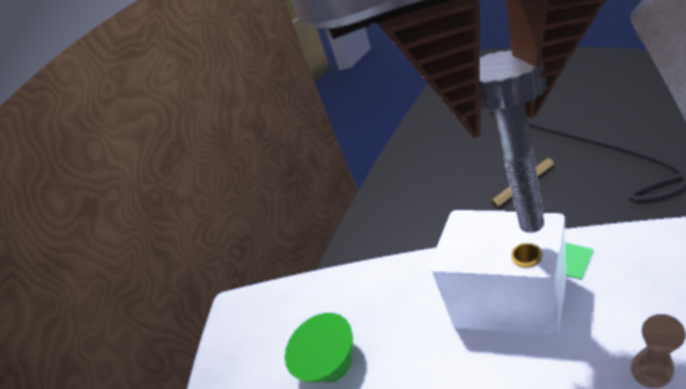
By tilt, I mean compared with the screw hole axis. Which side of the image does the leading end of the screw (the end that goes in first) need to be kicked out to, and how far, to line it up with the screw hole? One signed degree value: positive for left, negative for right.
3°
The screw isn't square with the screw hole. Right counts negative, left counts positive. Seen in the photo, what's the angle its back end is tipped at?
3°
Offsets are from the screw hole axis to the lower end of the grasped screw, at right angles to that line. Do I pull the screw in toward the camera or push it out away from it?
Pull it in toward the camera, 5.0 mm.
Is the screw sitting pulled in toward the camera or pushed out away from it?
Pushed out away from the camera, 5.0 mm.
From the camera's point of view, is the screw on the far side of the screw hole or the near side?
The far side
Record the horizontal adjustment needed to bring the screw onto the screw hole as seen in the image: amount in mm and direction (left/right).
5.5 mm left
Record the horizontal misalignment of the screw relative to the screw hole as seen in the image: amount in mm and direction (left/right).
5.5 mm right
